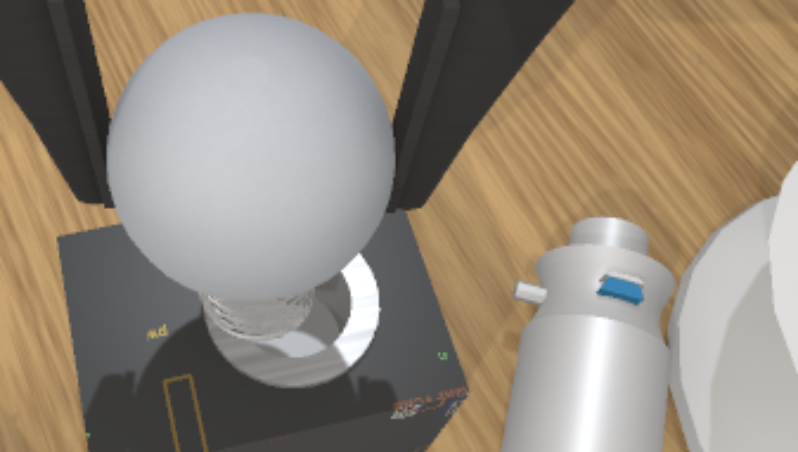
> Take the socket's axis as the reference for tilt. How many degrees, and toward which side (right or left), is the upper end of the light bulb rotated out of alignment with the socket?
2° to the left

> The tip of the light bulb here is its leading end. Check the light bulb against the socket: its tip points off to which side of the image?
Right

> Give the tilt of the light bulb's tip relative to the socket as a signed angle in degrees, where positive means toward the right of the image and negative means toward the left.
+2°

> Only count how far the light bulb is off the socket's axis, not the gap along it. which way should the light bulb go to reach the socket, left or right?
right
